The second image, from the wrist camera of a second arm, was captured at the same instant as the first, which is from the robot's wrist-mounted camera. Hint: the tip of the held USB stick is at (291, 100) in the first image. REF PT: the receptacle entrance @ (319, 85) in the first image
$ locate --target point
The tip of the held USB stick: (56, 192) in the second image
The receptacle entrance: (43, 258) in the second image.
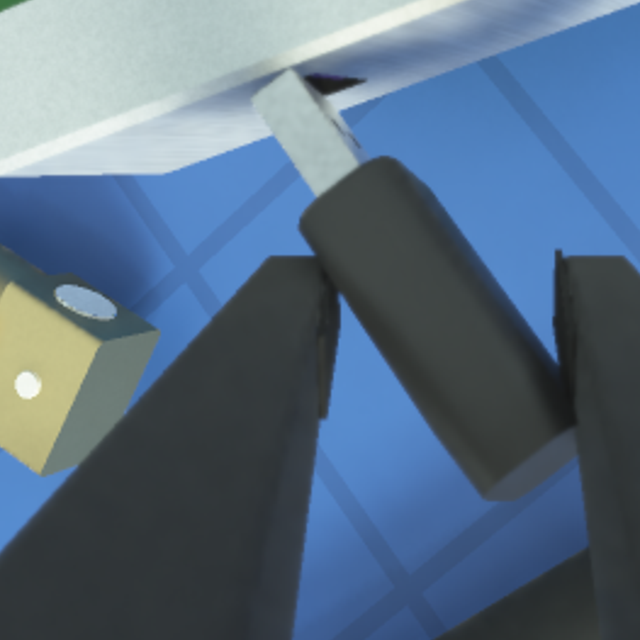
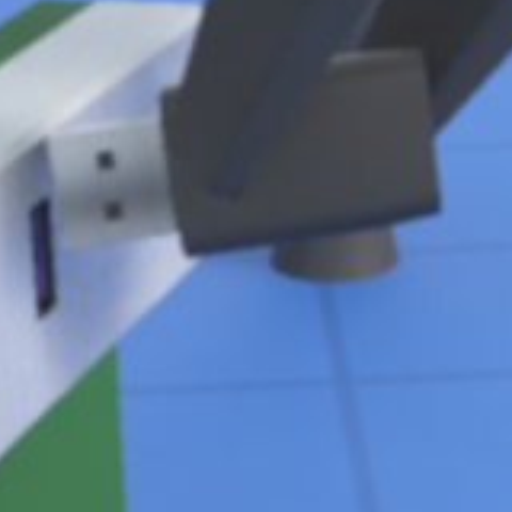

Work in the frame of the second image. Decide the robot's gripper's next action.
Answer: Tilt the held USB stick's back end 14° toward the bottom of the picture and 19° toward the viewer, pivoting on its tip. Turn it 12° anticlockwise, as seen from its back end. Shift the held USB stick 6.9 mm toward the bottom of the picture and 2.5 mm away from the viewer. Then slide it straight in.
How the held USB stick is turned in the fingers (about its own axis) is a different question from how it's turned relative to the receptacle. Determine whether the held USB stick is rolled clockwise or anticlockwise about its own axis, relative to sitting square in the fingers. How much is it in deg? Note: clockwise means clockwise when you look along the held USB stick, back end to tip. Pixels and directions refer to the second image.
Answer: 16° anticlockwise
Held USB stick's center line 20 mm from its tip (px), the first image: (415, 278)
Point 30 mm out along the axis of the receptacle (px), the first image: (407, 398)
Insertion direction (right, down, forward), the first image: [-0.28, -0.94, 0.20]
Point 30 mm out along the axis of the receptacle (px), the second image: (316, 284)
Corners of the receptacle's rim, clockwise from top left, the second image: (28, 209), (49, 192), (57, 305), (37, 323)
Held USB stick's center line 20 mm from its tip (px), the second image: (248, 161)
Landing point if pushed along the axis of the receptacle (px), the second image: (39, 191)
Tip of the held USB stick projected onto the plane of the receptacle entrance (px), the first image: (286, 80)
